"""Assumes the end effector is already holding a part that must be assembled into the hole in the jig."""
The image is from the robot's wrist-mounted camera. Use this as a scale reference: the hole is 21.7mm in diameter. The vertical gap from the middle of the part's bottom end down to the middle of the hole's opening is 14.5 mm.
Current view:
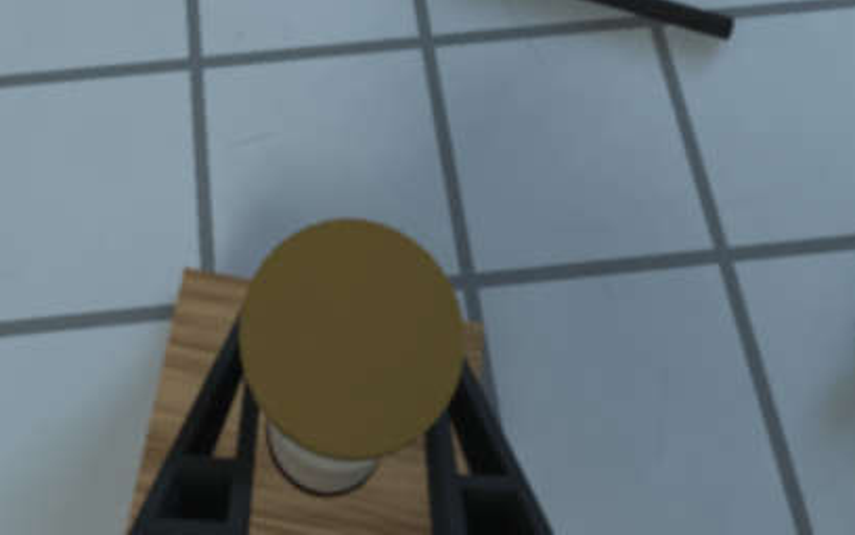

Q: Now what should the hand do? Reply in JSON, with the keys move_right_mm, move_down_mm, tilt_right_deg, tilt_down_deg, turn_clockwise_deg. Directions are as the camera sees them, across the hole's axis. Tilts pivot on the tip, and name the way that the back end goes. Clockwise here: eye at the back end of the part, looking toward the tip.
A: {"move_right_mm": 0.1, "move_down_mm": -0.7, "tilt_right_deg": 0, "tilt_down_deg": 2, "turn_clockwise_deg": 0}
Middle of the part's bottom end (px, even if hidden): (327, 426)
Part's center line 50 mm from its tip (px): (339, 377)
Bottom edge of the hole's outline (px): (327, 497)
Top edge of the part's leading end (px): (326, 369)
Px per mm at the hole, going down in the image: 6.2
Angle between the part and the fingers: 52 degrees
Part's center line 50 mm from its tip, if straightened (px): (336, 392)
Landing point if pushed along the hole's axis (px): (325, 433)
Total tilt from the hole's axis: 2 degrees
